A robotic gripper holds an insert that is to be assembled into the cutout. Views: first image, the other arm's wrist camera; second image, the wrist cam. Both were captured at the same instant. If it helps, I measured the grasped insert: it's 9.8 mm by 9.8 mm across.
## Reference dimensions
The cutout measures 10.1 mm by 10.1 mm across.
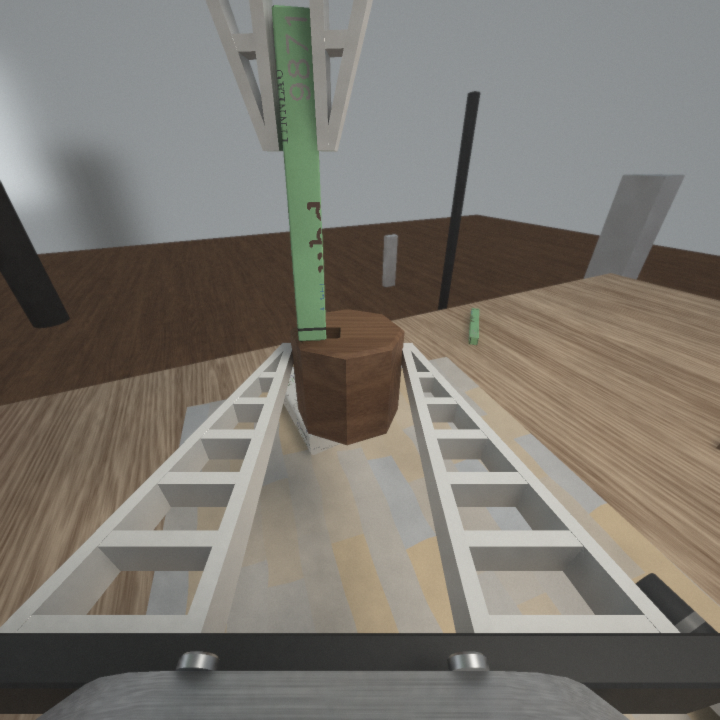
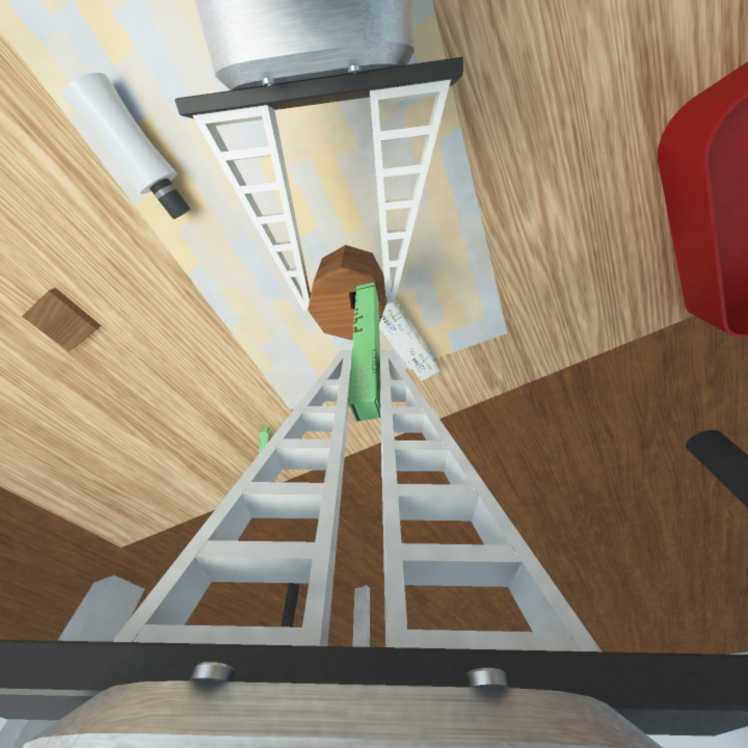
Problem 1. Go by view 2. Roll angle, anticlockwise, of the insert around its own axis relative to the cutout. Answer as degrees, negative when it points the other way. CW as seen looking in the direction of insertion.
+8

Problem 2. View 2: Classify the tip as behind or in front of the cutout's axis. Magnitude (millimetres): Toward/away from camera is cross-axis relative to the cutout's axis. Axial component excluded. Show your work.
View 2: tip at x=367, y=292, cutout at x=359, y=300
View 1: tip at x=312, y=336, cutout at x=327, y=332
Let g be the gap along the axis, d the offset away from view 2's camera, and s the offset to the right in view 2
s ≈ 4.2 mm
In view 2 it looks -4.7 mm out along the axis: 0.43 g + 0.9 d - 0.02 s = -4.7
In view 1 it looks -1.2 mm out along the axis: 0.91 g + 0.4 d + 0.1 s = -1.2
Solving: g = 0.6 mm, d = -5.4 mm
Answer: 5.4 mm in front

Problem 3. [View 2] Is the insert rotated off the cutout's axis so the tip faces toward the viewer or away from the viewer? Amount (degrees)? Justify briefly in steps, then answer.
If it were straight, the insert would be seen about 24° from end-on
It's seen about 27° from end-on
Its rear end leans 27 - 24 = 3° away from the viewer, so its tip points toward the viewer
Answer: 3 degrees toward

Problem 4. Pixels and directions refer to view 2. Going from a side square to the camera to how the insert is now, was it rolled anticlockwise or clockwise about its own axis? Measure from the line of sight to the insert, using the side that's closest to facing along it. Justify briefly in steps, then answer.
Across its tip, its midline runs from x=359, y=293 to x=375, y=290
Square to the camera, that would run from x=359, y=291 to x=375, y=292
So it's rolled about 15° anticlockwise
Answer: anticlockwise

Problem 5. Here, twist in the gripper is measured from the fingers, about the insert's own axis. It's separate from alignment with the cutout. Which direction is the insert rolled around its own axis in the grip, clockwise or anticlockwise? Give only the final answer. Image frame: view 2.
anticlockwise
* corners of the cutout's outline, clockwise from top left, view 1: x=315, y=326, x=340, y=326, x=339, y=337, x=312, y=337
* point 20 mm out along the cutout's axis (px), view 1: x=324, y=280
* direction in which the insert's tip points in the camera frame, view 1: [0.00, 0.90, 0.43]
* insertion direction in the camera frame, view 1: [0.00, 0.88, 0.48]
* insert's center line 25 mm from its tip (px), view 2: x=367, y=316
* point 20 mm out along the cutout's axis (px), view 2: x=358, y=317
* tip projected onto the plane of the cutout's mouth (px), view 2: x=367, y=291
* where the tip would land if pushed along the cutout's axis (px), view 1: x=312, y=337

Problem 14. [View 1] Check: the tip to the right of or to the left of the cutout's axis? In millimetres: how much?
5.5 mm left

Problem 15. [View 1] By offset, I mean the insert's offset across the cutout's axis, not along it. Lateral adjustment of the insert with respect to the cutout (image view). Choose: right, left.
Right

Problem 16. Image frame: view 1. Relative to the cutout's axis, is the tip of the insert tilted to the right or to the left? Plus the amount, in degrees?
0 degrees

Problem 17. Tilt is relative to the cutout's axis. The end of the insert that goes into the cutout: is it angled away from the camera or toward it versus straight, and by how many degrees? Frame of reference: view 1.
Toward the camera, 3°

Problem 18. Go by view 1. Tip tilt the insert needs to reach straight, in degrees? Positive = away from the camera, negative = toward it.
+3°
